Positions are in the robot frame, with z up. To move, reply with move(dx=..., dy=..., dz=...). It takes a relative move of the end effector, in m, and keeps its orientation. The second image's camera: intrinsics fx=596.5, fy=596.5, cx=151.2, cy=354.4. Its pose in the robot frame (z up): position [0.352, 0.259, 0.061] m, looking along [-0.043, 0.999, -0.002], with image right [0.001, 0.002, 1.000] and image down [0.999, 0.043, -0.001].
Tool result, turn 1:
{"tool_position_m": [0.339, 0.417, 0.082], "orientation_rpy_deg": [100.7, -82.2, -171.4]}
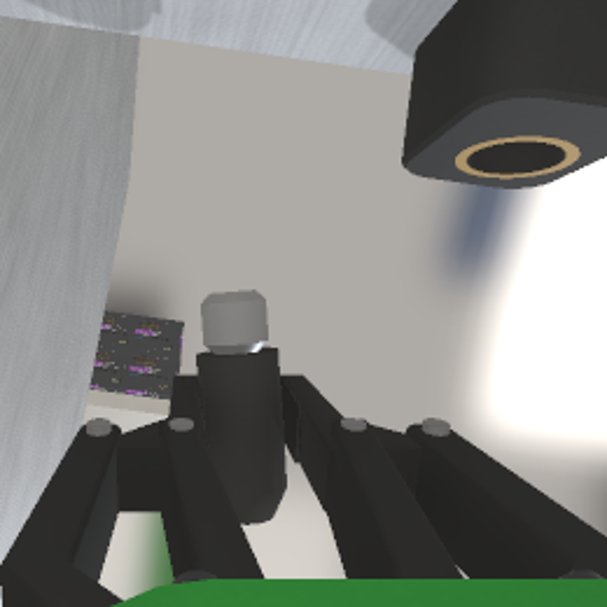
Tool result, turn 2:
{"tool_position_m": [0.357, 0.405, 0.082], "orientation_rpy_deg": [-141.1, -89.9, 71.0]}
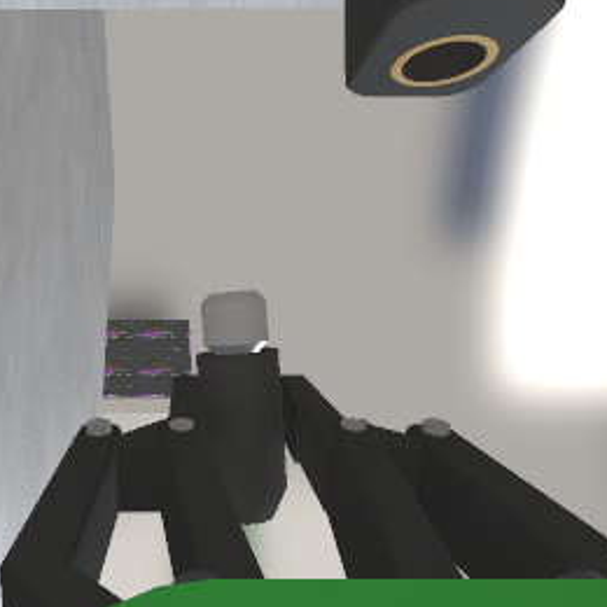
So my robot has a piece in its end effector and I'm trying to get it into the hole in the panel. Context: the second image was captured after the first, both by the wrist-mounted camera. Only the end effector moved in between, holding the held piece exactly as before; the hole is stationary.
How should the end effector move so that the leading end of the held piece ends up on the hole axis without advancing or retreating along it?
move(dx=0.000, dy=-0.018, dz=0.041)

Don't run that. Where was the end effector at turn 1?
[0.339, 0.417, 0.082]
